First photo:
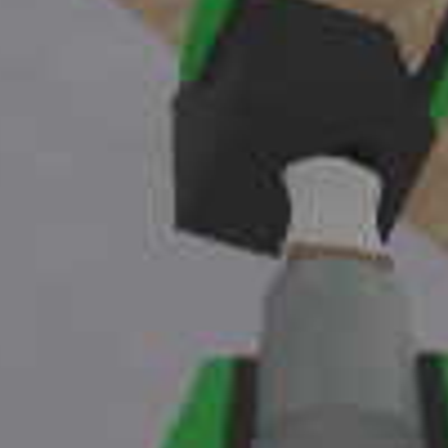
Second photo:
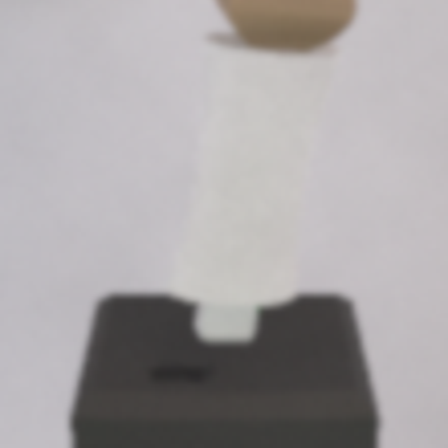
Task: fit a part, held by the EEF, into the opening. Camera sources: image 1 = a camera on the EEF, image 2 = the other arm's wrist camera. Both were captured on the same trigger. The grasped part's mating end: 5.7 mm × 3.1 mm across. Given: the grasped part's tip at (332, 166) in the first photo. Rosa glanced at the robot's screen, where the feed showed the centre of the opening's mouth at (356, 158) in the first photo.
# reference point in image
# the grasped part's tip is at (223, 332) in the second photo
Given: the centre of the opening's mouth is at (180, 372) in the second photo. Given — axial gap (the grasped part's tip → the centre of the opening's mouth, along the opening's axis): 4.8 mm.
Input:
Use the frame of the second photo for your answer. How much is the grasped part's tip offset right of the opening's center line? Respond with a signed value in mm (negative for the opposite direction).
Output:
4

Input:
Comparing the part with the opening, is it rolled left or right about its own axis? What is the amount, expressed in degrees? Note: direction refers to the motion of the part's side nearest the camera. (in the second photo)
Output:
Unclear from this view: somewhere between 1.0° left and 29.0° right. A closer look or another angle would help.

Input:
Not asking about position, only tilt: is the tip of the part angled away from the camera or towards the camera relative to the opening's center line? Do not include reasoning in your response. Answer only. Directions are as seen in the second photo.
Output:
away

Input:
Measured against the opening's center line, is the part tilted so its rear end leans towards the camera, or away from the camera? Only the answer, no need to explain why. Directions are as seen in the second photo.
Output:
towards

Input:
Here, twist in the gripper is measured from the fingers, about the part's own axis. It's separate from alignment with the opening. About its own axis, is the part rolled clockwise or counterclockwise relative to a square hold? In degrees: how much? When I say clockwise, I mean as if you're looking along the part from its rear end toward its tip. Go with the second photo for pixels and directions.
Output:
Can't tell exactly from this view: probably between 33.0° clockwise and 2.0° clockwise. A closer look or another angle would help.

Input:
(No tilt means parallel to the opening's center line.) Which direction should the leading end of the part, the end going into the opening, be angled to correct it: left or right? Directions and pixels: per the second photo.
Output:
right

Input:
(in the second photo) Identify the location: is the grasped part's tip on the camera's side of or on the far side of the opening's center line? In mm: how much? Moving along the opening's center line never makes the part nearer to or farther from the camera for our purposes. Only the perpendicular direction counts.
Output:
0 mm
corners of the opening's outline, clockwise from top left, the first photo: (341, 142), (381, 153), (371, 174), (332, 163)
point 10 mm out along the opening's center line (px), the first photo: (367, 191)
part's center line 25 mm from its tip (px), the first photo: (334, 242)
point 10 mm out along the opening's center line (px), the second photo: (179, 287)
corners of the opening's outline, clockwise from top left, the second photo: (151, 363), (211, 363), (211, 380), (149, 380)
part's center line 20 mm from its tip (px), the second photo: (254, 157)
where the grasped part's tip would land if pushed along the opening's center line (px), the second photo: (223, 371)
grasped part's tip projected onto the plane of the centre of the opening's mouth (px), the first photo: (328, 151)

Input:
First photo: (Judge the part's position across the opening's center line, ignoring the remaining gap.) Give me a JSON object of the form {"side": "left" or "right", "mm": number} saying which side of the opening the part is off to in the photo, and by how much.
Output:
{"side": "left", "mm": 4}
